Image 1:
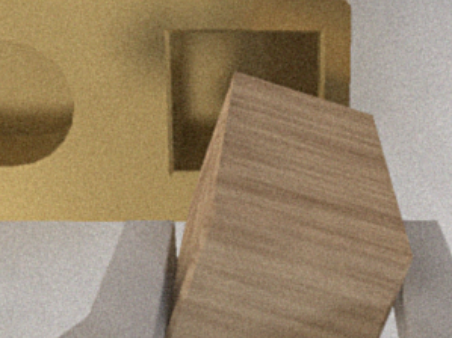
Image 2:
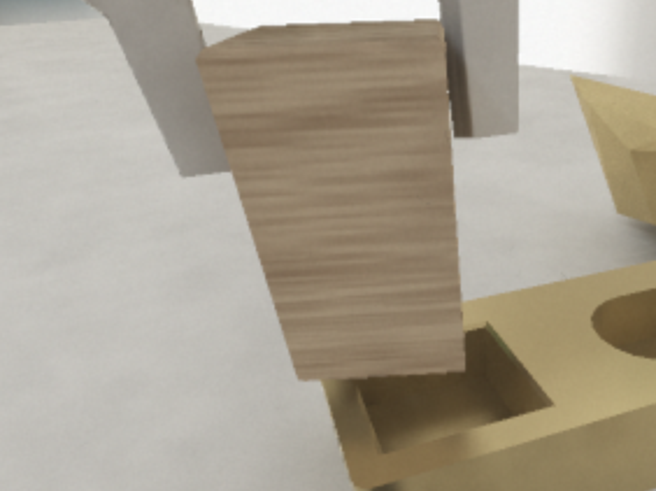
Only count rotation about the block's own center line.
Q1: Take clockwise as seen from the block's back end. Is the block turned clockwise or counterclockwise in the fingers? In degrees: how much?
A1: clockwise, 18.7 degrees
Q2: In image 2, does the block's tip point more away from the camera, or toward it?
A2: away
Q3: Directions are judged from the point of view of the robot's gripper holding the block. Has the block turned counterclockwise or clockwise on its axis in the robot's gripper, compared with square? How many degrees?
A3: clockwise, 18.7 degrees
